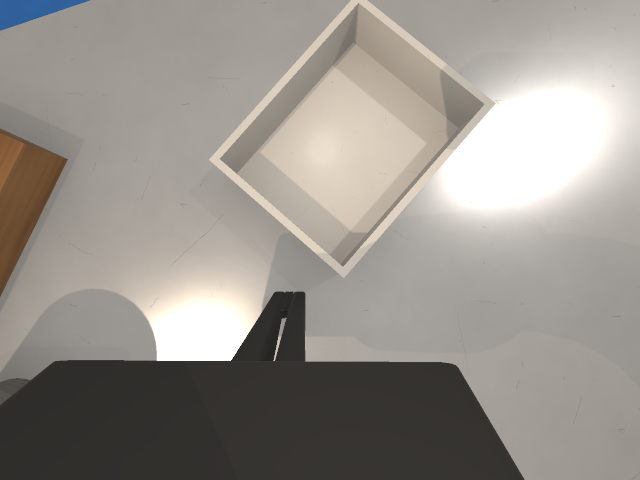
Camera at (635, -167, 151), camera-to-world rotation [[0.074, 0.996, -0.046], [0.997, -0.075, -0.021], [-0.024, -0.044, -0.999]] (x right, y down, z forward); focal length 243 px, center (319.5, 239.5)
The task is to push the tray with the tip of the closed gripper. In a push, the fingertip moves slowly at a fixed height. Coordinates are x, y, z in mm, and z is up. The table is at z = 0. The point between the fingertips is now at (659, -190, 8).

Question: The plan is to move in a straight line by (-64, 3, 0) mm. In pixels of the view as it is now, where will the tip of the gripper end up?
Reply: (287, 186)

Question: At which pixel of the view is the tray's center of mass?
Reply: (347, 146)

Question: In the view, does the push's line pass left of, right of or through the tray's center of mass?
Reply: Left of it

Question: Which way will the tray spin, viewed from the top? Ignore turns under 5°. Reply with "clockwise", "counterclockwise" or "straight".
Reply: clockwise
